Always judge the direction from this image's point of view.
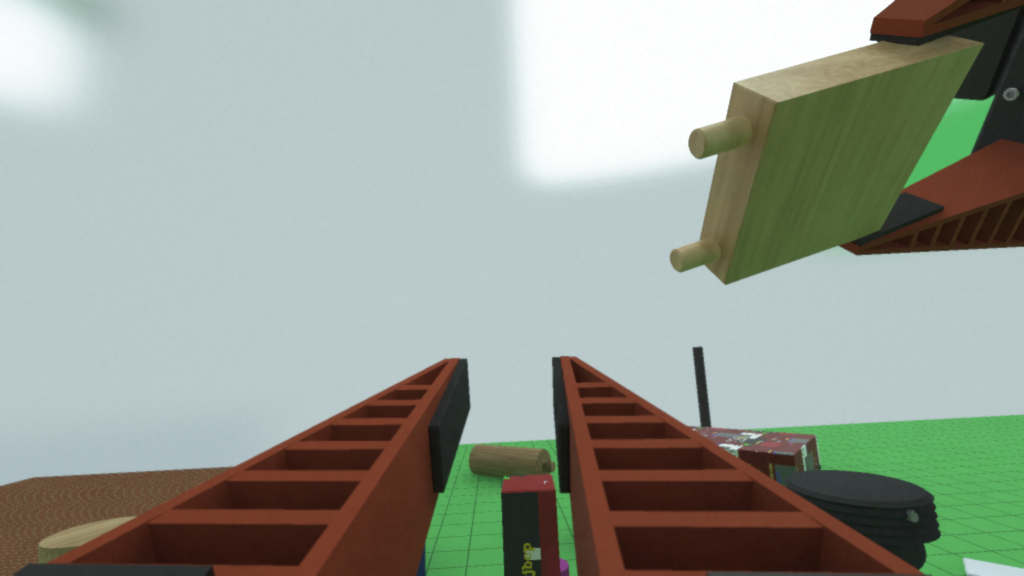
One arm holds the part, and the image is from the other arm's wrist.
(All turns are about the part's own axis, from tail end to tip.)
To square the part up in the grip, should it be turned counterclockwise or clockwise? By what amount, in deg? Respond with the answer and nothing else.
counterclockwise, 7°
